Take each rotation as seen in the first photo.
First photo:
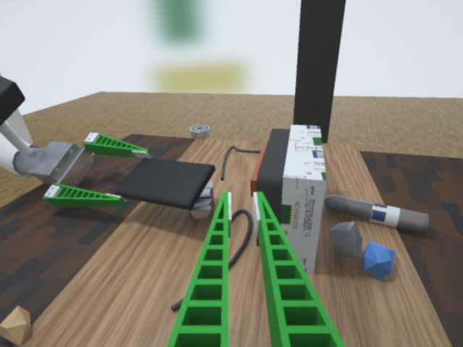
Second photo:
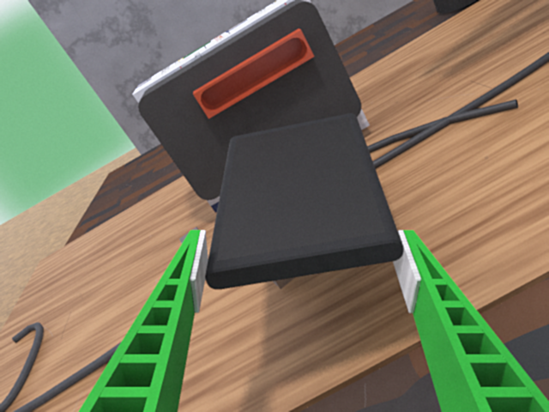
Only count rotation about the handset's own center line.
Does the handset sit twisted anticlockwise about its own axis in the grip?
no
